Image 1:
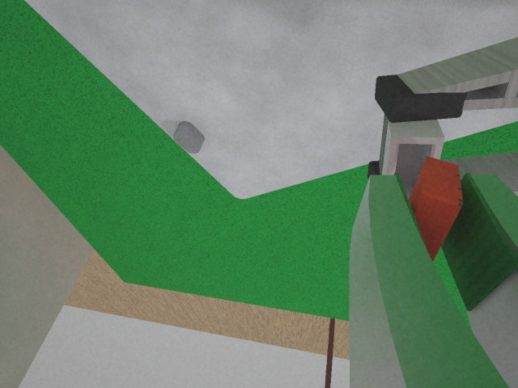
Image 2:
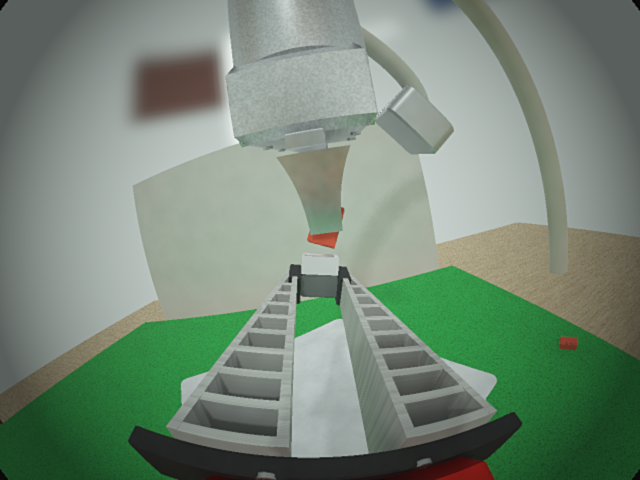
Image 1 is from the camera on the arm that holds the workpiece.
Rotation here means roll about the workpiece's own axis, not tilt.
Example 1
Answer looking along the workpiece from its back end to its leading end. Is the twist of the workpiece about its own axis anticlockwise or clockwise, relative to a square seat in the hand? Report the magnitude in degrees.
clockwise, 11 deg
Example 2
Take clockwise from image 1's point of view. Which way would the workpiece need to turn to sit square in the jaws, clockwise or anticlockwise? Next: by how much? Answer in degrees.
anticlockwise, 11 deg
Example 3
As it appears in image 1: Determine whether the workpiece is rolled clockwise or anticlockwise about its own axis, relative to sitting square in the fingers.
clockwise
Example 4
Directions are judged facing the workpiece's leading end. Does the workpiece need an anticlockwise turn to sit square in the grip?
no
